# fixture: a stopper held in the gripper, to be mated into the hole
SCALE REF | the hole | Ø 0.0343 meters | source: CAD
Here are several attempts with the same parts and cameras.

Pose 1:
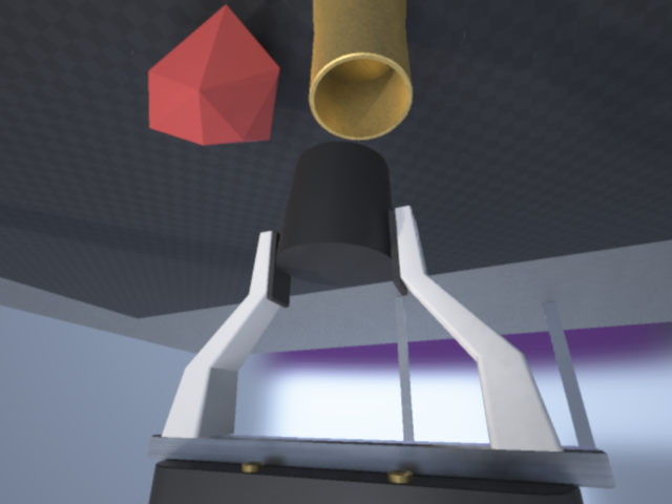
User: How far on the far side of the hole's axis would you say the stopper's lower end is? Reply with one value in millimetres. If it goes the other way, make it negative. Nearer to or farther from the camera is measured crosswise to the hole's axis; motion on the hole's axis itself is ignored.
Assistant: 2.0
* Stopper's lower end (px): [342, 172]
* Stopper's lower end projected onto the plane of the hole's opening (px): [343, 107]

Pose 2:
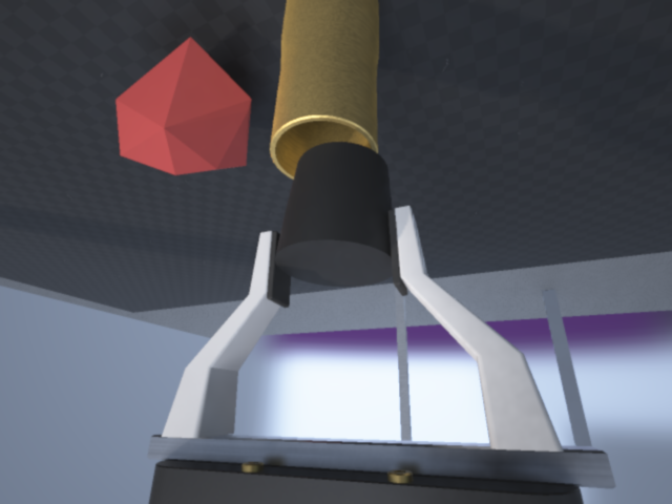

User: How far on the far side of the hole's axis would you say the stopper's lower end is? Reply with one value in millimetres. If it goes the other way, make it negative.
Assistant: -2.5
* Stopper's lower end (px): [342, 173]
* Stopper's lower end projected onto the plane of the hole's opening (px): [343, 153]

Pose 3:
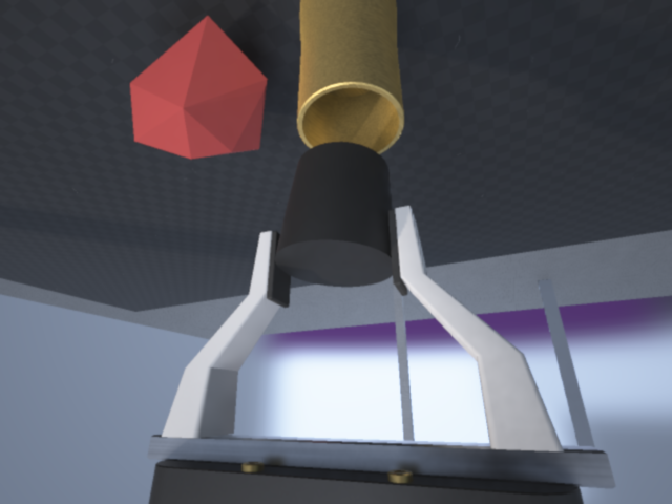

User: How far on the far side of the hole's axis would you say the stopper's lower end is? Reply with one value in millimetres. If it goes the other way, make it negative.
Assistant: 0.8
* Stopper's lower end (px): [343, 173]
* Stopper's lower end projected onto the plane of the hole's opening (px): [342, 129]

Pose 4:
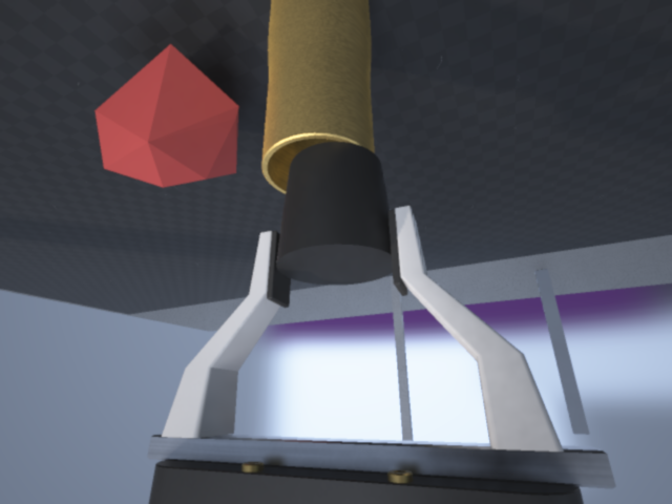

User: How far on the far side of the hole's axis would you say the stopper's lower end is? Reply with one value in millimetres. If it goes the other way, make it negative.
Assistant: -0.7
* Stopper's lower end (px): [335, 172]
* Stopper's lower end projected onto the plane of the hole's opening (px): [335, 171]

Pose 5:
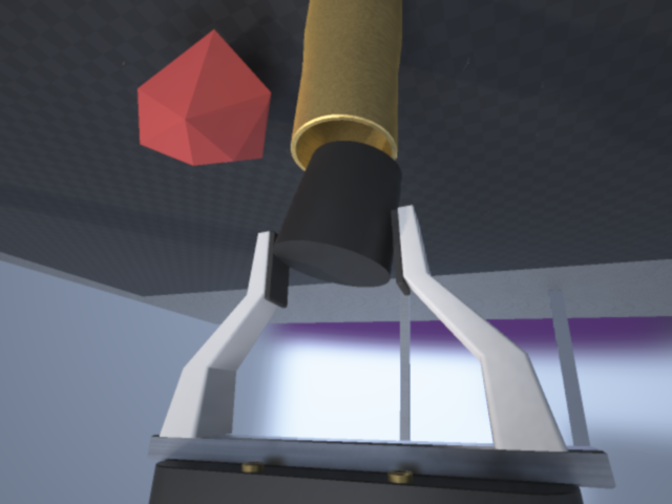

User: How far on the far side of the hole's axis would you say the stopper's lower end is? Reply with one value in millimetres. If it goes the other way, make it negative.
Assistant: -5.4
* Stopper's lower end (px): [355, 171]
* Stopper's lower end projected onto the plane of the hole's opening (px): [357, 146]

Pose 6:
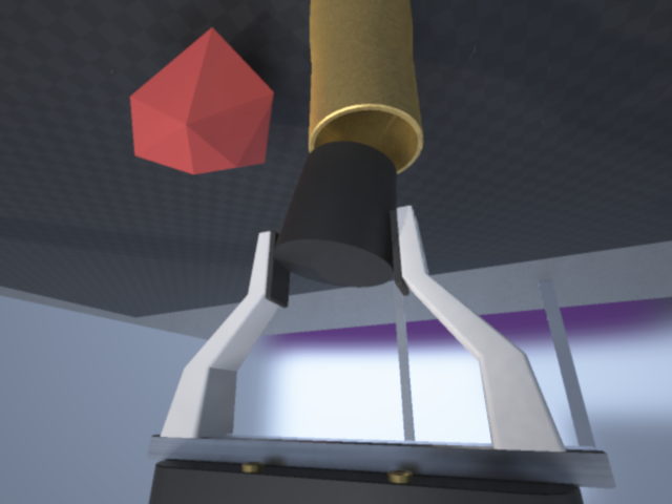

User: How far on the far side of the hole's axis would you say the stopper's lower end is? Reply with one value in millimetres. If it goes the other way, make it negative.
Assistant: 2.9
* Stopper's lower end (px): [350, 173]
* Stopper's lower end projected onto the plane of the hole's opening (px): [350, 156]

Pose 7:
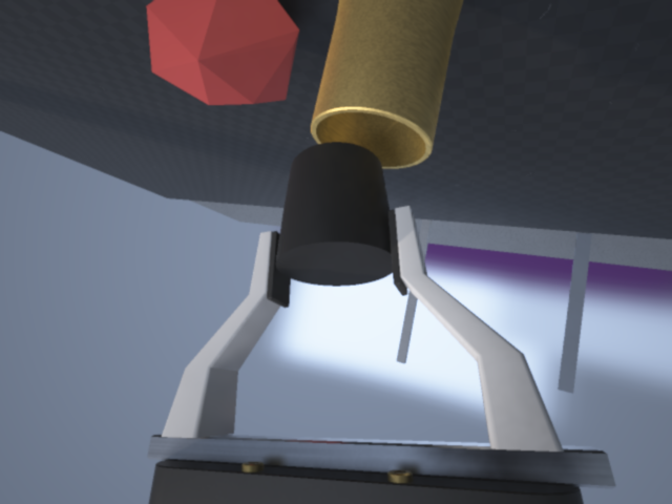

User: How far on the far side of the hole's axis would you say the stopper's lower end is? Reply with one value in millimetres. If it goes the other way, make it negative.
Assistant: 10.2
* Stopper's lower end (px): [336, 173]
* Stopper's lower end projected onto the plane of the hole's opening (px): [341, 151]
